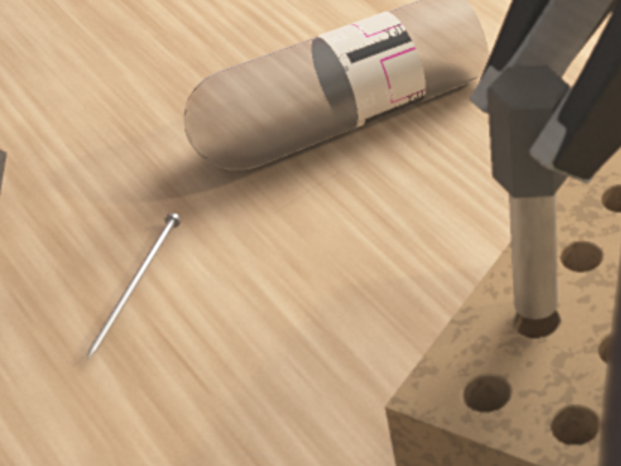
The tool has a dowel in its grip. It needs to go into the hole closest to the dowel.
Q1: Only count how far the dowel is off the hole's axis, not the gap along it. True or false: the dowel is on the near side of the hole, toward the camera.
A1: False
